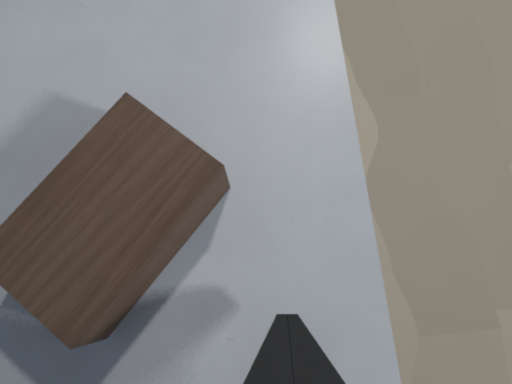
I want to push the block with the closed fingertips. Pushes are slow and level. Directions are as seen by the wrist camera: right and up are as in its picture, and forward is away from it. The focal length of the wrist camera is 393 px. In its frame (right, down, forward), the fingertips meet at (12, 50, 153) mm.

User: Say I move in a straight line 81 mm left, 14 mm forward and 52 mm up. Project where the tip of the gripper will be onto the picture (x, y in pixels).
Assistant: (94, 185)

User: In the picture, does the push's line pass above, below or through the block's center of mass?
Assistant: Above it

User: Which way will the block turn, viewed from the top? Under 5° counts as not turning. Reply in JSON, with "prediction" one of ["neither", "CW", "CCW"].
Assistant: {"prediction": "CCW"}
